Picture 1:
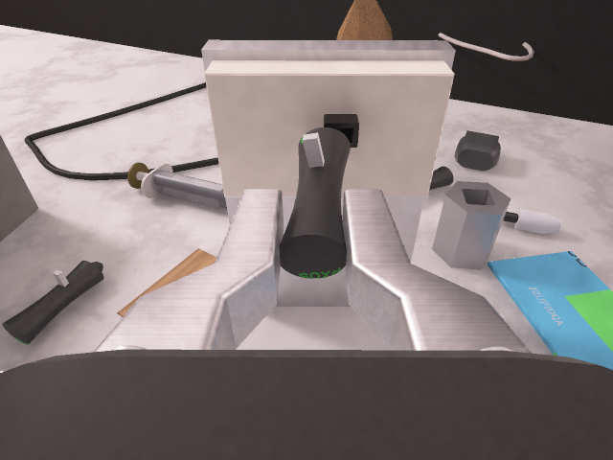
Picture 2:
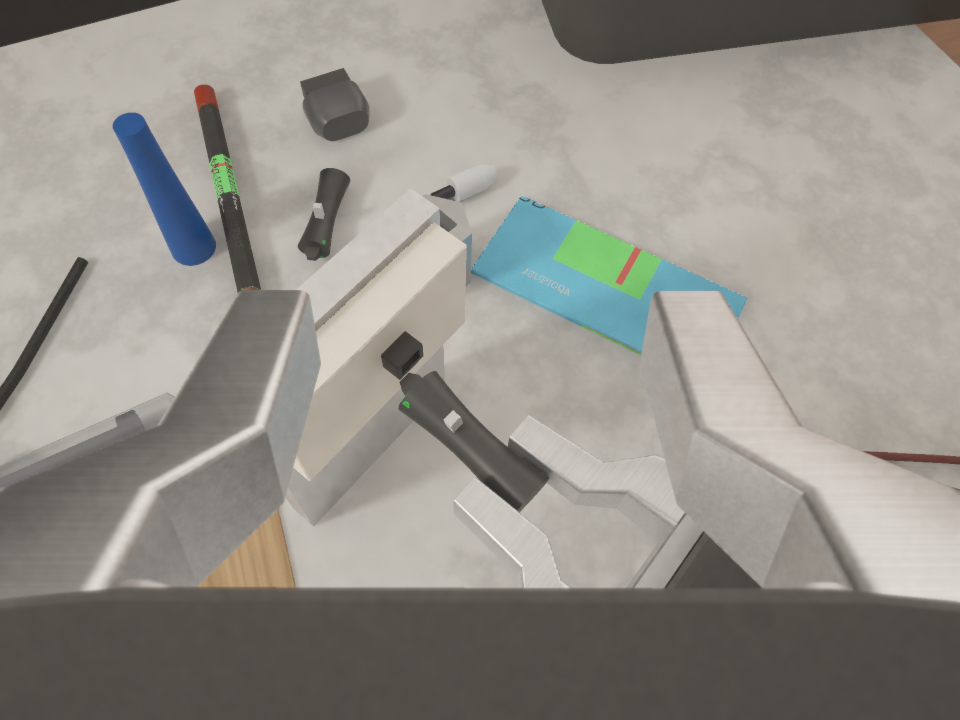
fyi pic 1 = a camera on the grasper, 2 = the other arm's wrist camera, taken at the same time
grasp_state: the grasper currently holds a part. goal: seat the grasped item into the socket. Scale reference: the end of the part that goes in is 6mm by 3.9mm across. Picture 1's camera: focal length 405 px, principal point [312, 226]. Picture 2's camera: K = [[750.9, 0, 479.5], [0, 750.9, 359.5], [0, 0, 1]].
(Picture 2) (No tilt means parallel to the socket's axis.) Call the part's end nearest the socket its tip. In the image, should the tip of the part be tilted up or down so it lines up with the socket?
down
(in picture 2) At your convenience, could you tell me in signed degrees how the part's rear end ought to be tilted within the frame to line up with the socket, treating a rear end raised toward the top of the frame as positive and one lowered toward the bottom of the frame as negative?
+6°
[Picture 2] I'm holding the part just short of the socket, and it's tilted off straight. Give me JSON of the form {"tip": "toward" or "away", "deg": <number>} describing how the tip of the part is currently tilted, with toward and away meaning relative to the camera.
{"tip": "toward", "deg": 2}
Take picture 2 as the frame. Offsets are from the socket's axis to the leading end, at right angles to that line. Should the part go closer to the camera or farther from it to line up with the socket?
Farther
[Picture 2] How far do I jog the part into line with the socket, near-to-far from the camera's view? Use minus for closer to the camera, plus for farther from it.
+1.3 mm
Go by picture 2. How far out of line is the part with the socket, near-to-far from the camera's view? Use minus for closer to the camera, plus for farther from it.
-1.3 mm
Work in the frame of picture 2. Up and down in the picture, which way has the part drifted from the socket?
Down
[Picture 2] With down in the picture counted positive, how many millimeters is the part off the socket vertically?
4.3 mm
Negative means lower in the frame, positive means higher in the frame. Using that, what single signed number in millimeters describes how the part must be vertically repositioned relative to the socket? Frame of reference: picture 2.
+4.3 mm
